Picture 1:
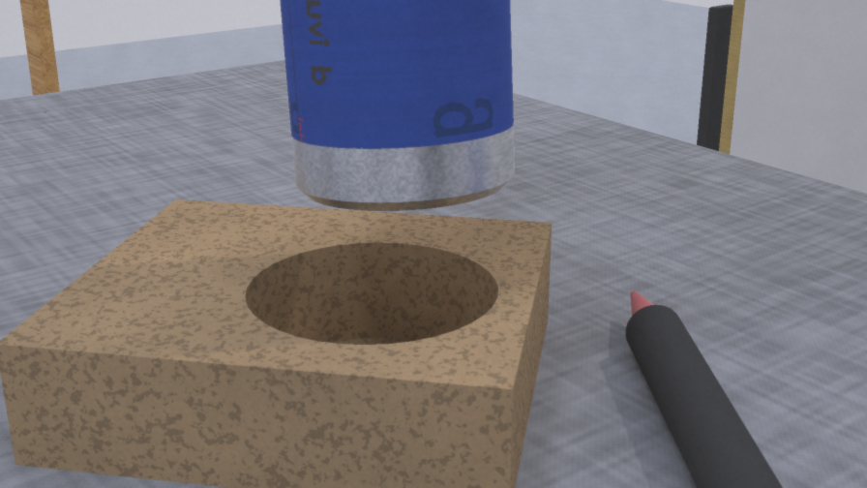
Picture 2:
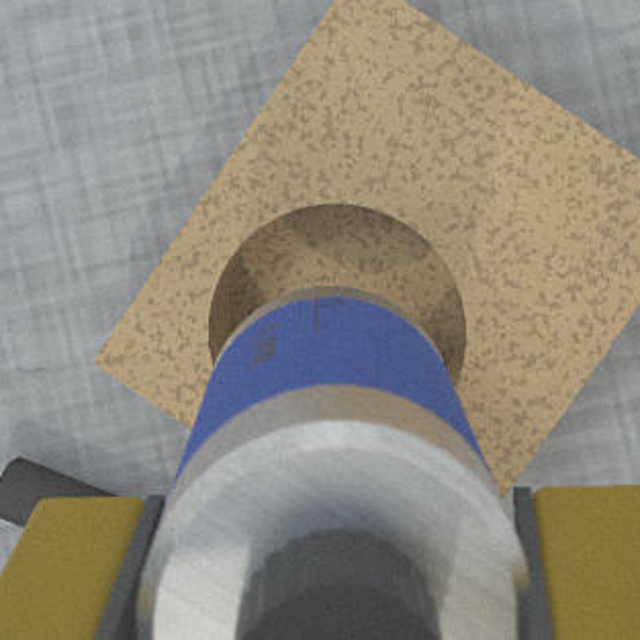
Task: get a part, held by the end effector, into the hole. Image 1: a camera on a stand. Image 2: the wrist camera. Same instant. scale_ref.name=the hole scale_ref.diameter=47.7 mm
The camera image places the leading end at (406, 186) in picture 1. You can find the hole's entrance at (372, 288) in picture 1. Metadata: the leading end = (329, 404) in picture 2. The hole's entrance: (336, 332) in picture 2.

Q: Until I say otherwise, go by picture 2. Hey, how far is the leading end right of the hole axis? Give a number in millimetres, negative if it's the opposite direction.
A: +2.6
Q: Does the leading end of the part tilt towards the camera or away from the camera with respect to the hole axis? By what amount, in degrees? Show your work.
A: If it were straight, the part would be seen about 18° from end-on
It's seen about 17° from end-on
Its back end leans 18 - 17 = 1° towards the camera, so its leading end points away from the camera
Answer: Away, 1°
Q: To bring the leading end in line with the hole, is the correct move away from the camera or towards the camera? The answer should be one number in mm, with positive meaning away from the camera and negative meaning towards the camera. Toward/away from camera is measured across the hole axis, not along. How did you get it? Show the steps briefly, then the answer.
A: Picture 2: leading end at (329, 404), hole at (336, 332)
Picture 1: leading end at (406, 186), hole at (372, 288)
Let g be the gap along the axis, d the offset away from picture 2's camera, and s the offset to the right in picture 2
s ≈ 2.6 mm
In picture 2 it looks 11.3 mm out along the axis: 0.25 g + 0.97 d - 0.02 s = 11.3
In picture 1 it looks 18.7 mm out along the axis: 0.92 g + 0.02 d + 0.4 s = 18.7
Solving: g = 19.0 mm, d = 6.8 mm
Answer: -6.8
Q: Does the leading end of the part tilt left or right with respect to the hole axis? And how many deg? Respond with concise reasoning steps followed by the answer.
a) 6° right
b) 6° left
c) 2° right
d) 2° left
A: Leading end at (329, 404)
50 mm back along its center line: (333, 527)
If it were straight, that would be at (291, 530)
The difference has a component of 39.3 px right
At about 8.2 px/mm, that's 39.3 / 8.2 = 4.8 mm
Its back end leans asin(4.8 / 50) = 6° that way, so its leading end points left
Answer: b
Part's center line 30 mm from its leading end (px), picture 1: (396, 22)
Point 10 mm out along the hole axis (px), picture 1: (371, 238)
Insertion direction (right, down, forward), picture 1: [0.00, 0.93, 0.36]
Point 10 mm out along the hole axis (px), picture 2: (331, 346)
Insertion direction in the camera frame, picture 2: [0.05, -0.03, 1.00]
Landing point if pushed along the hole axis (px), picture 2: (338, 371)
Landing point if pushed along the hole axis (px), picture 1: (407, 281)
